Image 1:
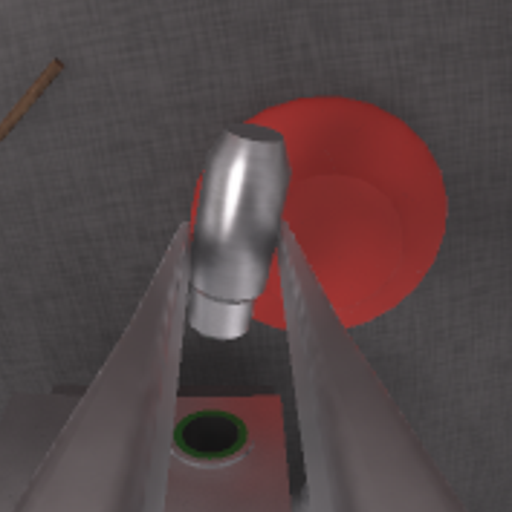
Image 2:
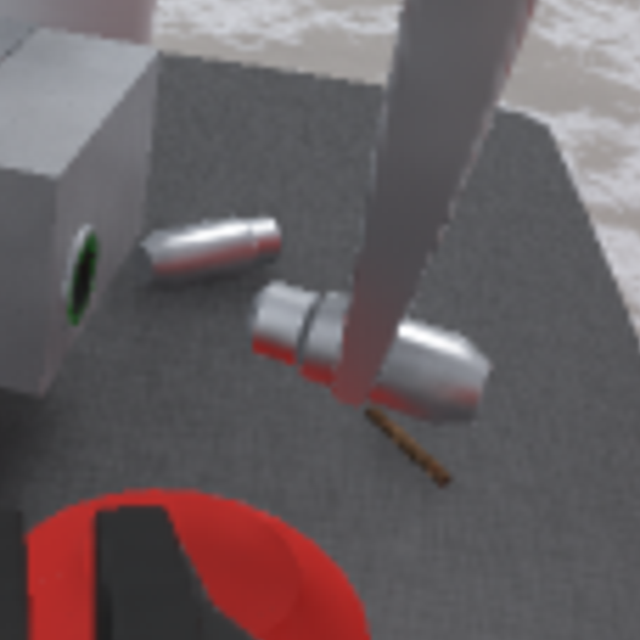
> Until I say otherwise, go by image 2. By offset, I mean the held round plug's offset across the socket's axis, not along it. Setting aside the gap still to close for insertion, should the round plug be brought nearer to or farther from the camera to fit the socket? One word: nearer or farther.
farther

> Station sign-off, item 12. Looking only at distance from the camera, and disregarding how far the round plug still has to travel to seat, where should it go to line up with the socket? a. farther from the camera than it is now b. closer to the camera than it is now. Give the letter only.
a

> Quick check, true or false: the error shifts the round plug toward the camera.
True

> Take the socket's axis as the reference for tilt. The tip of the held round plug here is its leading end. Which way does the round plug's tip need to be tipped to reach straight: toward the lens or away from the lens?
Toward the lens, by 9°.

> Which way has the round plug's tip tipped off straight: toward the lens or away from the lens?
Away from the lens, by 9°.

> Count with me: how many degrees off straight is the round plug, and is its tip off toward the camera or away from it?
9 degrees, away from the camera.

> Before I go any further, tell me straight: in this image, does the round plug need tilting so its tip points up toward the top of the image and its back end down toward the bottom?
No

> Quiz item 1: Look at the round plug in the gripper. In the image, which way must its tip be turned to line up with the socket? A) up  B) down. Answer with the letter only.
B
